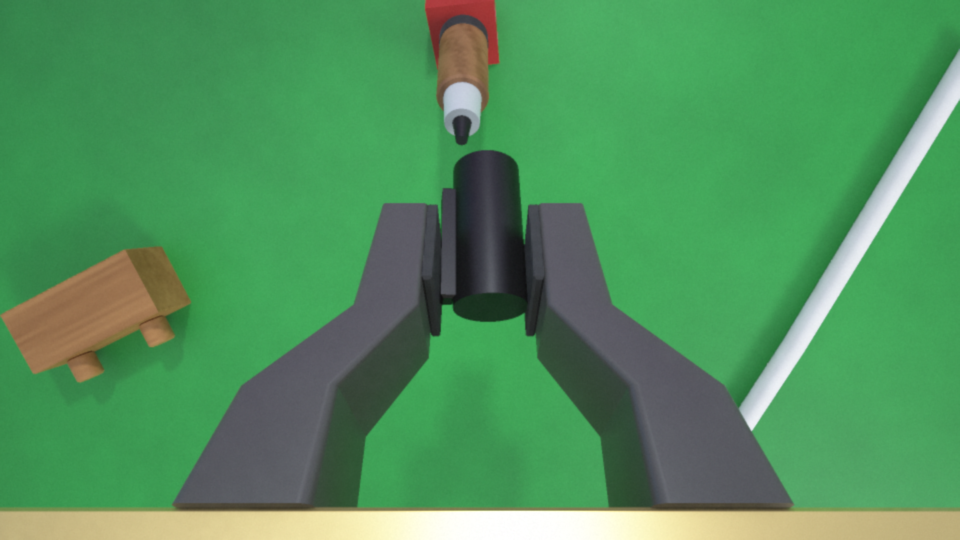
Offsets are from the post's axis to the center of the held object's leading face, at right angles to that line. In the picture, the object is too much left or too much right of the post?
Too much right
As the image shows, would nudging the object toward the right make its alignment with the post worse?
Yes
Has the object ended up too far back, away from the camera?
No
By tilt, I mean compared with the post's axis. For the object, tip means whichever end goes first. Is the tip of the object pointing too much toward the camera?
Yes
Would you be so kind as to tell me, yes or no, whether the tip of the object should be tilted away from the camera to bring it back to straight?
Yes
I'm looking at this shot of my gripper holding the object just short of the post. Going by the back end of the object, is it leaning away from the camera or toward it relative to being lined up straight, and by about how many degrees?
Away from the camera, 7°
